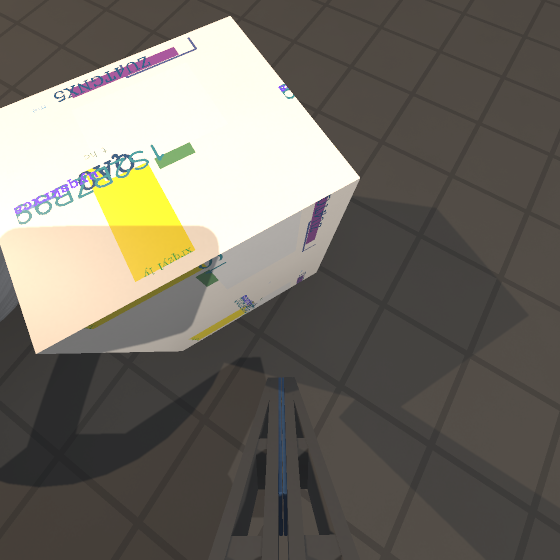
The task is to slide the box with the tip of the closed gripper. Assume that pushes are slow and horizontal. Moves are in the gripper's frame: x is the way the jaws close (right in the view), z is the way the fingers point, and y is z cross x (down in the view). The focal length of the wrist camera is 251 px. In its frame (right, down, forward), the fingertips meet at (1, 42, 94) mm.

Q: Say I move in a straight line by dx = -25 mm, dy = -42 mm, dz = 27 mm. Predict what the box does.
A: It slides along with almost no turn.

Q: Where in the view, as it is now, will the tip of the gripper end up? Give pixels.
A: (221, 266)
